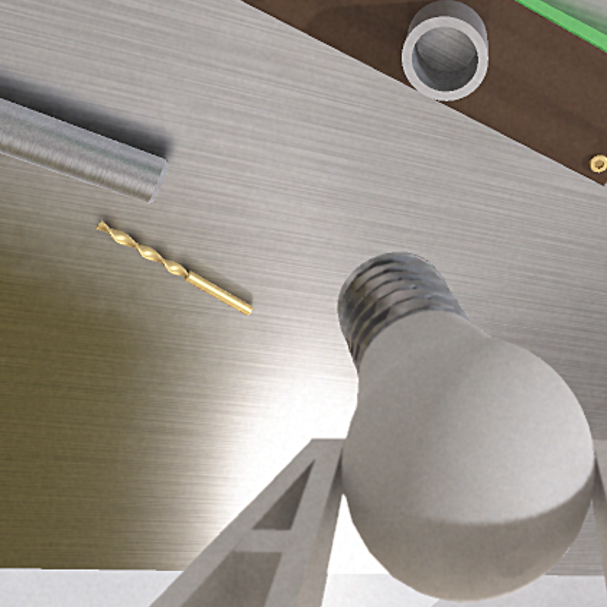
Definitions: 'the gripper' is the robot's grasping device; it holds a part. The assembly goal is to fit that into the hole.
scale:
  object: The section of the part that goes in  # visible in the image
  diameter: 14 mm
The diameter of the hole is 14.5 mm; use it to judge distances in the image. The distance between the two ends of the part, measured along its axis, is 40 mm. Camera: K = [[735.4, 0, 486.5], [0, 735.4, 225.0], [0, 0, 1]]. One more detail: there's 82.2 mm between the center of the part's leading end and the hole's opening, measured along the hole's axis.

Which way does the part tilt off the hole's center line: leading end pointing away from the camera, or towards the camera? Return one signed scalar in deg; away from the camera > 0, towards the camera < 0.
6

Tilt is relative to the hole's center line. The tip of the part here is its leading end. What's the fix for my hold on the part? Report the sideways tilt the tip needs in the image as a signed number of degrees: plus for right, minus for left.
19°

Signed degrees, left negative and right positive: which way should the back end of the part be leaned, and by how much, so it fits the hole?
-19°

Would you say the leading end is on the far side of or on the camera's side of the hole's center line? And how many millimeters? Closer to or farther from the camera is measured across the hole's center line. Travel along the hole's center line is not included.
5 mm to the far side

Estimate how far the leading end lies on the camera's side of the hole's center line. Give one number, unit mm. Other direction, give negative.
-5
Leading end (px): [390, 298]
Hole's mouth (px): [445, 59]
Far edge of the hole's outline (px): [440, 91]
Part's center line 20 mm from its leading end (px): [439, 401]
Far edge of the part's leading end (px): [386, 343]
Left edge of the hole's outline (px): [412, 54]
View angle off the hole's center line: 18 deg
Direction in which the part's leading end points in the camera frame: [-0.36, -0.44, 0.83]
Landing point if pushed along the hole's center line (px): [428, 79]
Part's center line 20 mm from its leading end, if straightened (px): [370, 415]
